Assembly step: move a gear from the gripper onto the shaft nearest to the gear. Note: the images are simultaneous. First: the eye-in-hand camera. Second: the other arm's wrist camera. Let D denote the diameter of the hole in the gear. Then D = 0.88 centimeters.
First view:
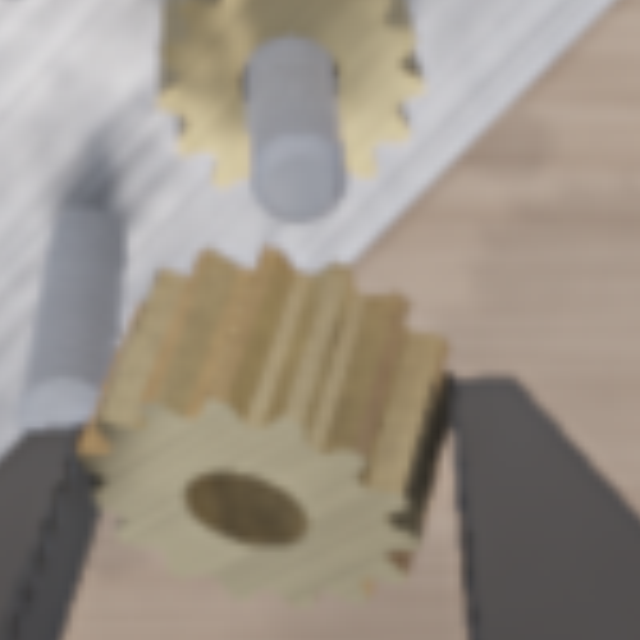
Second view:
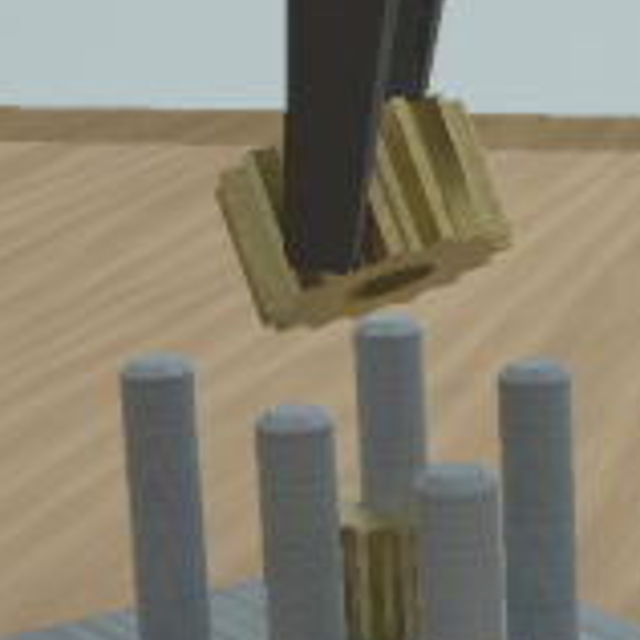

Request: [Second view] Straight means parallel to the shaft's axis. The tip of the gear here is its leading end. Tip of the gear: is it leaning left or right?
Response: Right.
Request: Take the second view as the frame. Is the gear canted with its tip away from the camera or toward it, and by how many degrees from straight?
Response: Tip toward the camera, 23°
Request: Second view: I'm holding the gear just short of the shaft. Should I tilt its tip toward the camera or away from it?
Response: Away from the camera.
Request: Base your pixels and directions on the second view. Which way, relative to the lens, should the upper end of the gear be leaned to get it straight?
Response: Toward the lens
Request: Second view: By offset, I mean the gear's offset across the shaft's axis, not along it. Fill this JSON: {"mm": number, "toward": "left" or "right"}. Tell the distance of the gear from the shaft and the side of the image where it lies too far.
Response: {"mm": 5, "toward": "left"}
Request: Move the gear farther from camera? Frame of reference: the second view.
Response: No
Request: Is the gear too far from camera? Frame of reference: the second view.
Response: Yes
